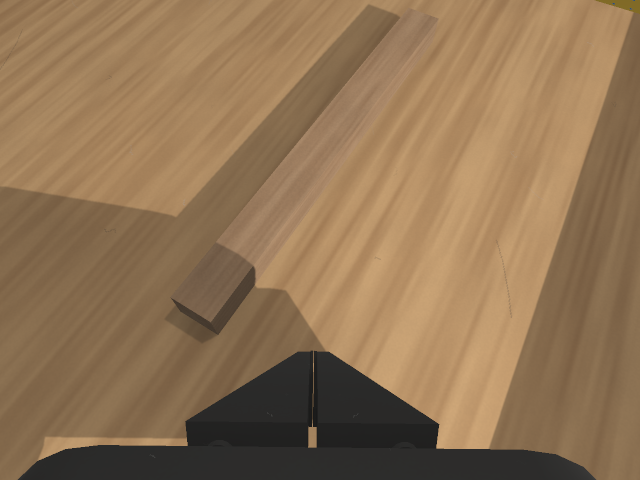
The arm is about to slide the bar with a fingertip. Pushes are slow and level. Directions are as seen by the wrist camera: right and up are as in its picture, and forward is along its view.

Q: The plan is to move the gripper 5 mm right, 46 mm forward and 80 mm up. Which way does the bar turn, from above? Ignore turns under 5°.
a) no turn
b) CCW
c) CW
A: c
